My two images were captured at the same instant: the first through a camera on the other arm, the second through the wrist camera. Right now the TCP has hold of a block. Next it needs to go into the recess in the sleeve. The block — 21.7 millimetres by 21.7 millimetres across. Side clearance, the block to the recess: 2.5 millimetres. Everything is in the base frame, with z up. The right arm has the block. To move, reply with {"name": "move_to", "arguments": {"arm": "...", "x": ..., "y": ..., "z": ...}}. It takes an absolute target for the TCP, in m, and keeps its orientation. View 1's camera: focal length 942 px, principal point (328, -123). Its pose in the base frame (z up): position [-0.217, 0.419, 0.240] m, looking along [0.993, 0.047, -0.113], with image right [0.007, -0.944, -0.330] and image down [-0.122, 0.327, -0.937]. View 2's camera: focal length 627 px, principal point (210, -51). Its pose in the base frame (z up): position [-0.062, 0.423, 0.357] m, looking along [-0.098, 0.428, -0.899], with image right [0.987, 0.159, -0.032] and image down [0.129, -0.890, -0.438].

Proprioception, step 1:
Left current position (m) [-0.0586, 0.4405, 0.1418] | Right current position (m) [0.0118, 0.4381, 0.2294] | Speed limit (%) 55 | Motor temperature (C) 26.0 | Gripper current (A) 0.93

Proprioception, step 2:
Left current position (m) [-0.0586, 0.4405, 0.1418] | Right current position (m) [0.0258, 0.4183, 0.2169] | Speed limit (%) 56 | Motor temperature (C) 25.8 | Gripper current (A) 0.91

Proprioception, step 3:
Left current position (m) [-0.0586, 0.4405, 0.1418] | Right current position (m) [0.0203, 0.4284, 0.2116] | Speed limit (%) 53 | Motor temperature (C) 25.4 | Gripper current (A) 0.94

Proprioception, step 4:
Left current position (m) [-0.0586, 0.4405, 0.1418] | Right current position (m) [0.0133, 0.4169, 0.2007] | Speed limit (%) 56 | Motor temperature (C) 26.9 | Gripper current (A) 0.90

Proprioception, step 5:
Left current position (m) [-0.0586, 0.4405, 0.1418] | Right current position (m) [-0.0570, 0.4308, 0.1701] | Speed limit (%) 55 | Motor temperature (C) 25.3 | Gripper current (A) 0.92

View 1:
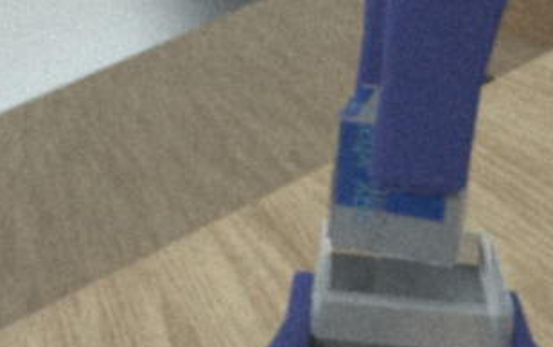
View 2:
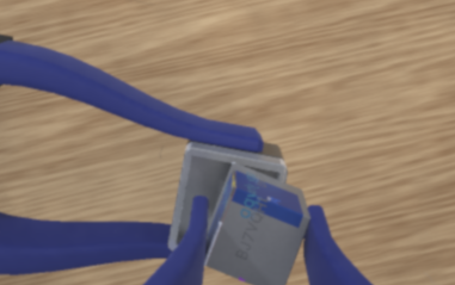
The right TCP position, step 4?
[0.0133, 0.4169, 0.2007]
